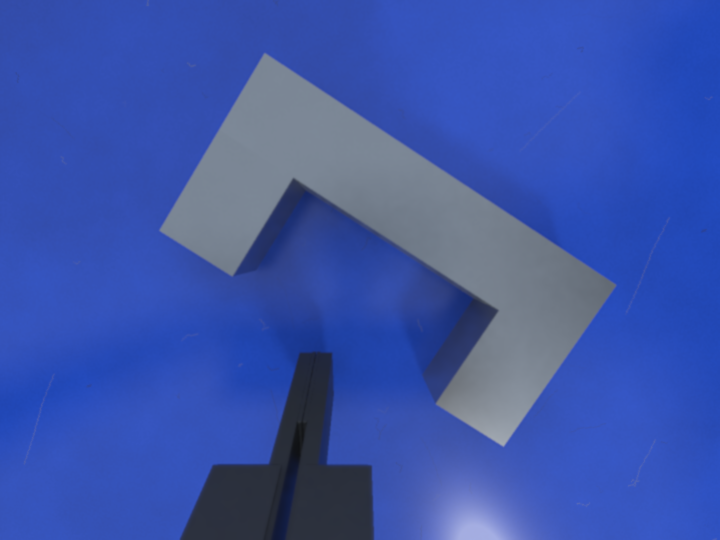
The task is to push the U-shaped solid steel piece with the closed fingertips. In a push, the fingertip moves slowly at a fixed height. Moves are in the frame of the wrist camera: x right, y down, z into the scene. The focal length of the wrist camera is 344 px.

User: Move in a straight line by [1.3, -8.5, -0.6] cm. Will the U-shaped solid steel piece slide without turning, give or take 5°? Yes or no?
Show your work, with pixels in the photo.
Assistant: The push goes from [317, 372] to [359, 99].
In the photo, it goes mostly up.
The center of mass is at [396, 239].
The push's line passes left of the center of mass.
Pushing up, left of the center of mass, turns it clockwise.
Answer: No
